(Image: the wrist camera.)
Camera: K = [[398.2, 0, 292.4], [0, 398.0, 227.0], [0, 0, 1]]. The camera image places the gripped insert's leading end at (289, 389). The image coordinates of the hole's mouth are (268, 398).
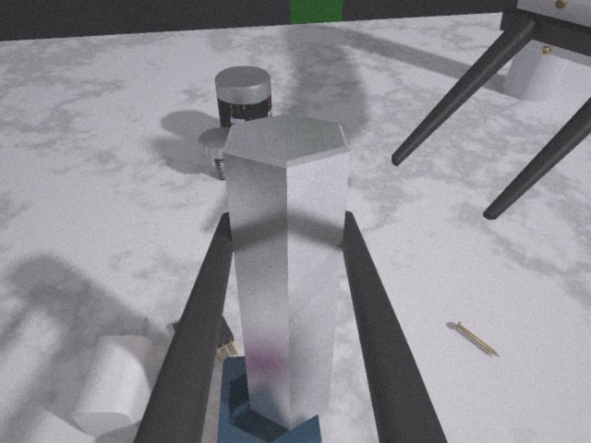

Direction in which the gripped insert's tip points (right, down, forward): [0.00, 0.83, 0.56]
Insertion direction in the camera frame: [0.00, 0.83, 0.56]
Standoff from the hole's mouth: 8.1 mm
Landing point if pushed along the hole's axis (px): (289, 400)
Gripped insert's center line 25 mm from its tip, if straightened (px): (289, 351)

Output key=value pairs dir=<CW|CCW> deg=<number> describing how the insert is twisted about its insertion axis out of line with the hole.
dir=CW deg=4

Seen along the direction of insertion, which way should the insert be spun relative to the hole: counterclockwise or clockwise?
It should be spun counterclockwise.

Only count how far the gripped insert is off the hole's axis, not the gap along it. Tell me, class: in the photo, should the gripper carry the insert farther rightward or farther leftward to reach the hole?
It should carry it farther leftward.

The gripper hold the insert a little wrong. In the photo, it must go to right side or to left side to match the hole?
Left side

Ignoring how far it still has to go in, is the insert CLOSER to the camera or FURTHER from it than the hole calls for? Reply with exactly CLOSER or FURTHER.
CLOSER

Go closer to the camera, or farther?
Farther.
